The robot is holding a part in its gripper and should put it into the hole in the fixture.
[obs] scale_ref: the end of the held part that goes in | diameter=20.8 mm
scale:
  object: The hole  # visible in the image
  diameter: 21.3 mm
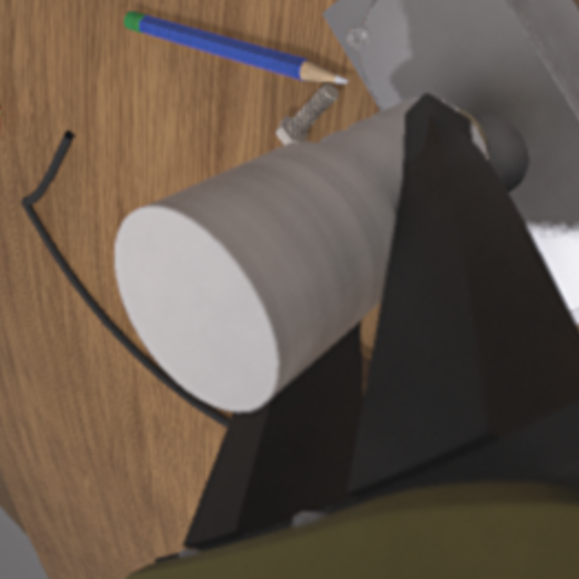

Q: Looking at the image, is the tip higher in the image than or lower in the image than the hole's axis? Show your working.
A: Tip at (448, 146), hole at (487, 155)
Gap along the axis ≈ 10.8 mm
Pushed straight in, it lands at (466, 133)
Its miss has a component of 18.7 px toward the top of the picture
Scale that way ≈ 3.83 px/mm
Offset = 18.7 / 3.83 = 4.9 mm
Final answer: higher
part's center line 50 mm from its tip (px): (323, 228)
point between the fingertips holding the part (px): (384, 169)
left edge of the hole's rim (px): (448, 149)
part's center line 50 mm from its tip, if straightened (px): (325, 231)
